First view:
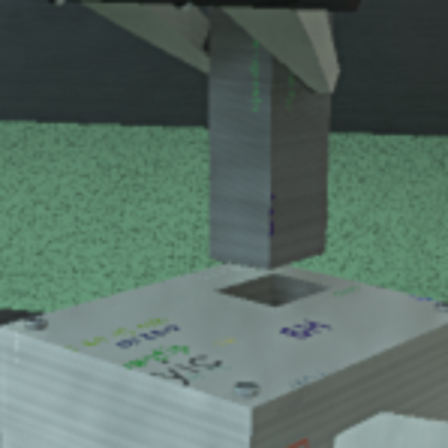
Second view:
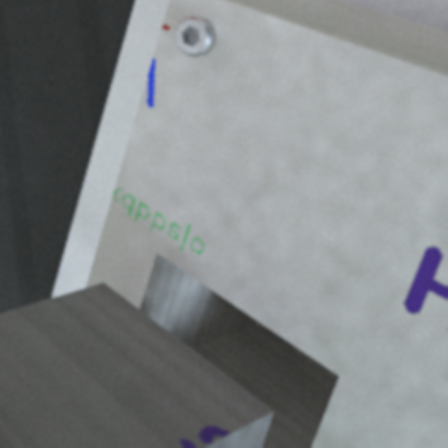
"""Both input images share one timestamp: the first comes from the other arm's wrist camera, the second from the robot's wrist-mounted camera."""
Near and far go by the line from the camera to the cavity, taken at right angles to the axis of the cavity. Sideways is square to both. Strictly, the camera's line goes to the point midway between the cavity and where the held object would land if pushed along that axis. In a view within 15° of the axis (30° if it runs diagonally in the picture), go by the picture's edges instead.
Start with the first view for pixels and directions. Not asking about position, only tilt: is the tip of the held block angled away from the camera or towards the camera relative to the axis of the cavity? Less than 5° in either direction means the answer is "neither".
neither

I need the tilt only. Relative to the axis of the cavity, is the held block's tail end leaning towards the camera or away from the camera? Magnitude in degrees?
Away, 1°

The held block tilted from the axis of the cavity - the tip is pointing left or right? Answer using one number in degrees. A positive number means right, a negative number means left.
2

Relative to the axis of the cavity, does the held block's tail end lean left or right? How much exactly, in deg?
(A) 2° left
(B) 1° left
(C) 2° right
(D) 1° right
A

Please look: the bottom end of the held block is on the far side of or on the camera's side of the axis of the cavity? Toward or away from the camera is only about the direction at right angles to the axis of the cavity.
Far side

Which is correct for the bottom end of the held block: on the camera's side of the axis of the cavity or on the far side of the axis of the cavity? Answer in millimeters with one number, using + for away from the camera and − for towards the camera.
3
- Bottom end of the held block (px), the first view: (268, 256)
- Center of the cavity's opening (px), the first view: (274, 289)
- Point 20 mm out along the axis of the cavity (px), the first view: (278, 208)
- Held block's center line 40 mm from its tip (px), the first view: (270, 89)
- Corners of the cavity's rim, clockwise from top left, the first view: (212, 291), (273, 272), (334, 287), (275, 307)
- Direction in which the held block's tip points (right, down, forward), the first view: [-0.02, 0.96, 0.30]
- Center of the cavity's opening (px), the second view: (216, 373)
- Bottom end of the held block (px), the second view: (163, 402)
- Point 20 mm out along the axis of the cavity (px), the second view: (108, 414)
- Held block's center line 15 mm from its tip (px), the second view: (76, 440)
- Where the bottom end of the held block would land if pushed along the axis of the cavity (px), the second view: (199, 388)
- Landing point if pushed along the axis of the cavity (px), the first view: (266, 285)
